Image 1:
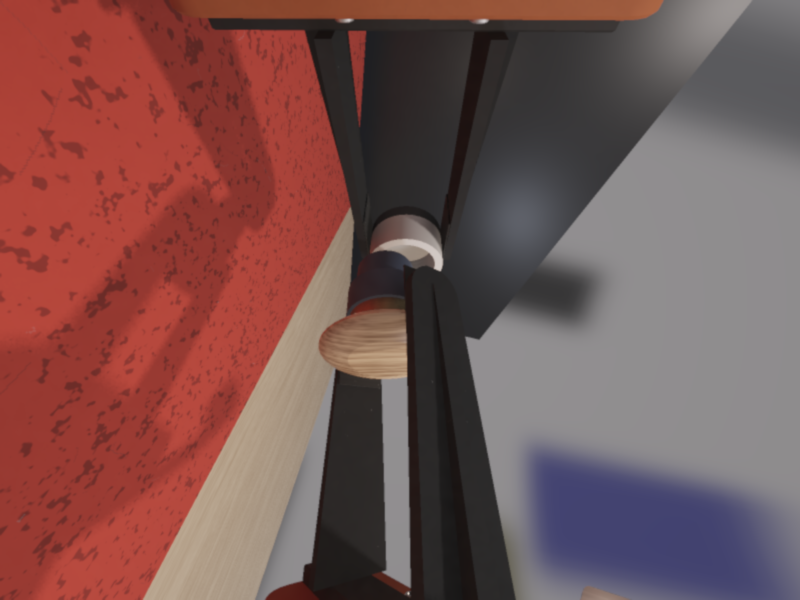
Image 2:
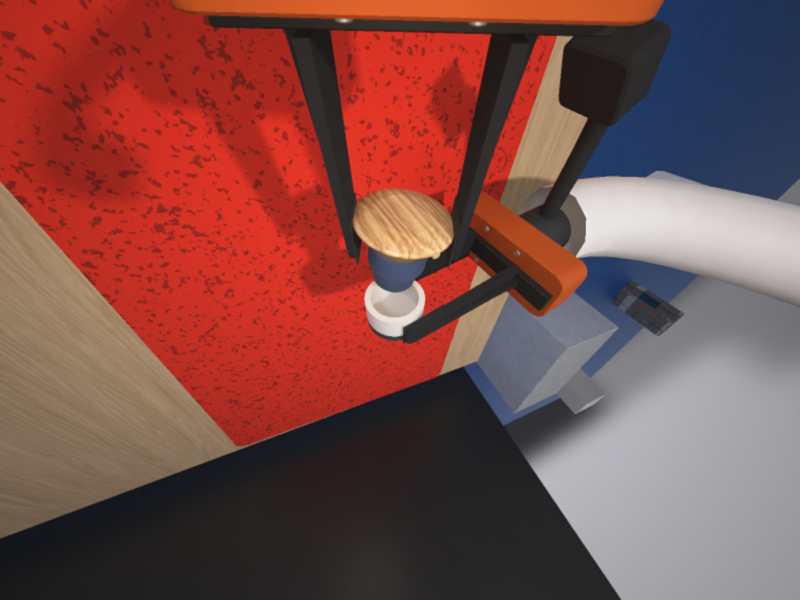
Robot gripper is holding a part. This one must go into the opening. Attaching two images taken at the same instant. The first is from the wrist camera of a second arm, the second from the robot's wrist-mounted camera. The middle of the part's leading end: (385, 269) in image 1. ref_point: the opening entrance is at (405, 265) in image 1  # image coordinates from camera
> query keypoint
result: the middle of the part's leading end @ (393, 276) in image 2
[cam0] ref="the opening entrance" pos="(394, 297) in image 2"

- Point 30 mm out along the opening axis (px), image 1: (404, 310)
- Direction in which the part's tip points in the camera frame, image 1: [-0.05, -0.79, 0.62]
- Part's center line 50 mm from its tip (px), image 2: (404, 218)
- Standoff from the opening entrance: 8 mm
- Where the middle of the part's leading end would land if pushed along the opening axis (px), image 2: (393, 283)
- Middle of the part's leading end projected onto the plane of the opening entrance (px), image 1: (386, 258)
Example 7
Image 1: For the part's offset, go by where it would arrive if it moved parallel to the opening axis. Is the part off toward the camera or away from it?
toward
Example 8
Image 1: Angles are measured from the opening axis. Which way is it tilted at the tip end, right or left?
left
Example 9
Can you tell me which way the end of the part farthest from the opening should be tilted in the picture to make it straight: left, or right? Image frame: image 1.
Left
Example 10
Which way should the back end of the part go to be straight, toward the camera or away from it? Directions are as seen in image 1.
Away from the camera, by 6°.
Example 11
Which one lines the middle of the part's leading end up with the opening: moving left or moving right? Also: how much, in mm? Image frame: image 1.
Right, 11 mm
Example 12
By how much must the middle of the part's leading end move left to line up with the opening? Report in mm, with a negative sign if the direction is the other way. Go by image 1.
-11
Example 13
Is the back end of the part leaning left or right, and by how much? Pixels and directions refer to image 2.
Right, 8°
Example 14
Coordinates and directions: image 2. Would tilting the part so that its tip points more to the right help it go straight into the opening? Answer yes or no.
yes
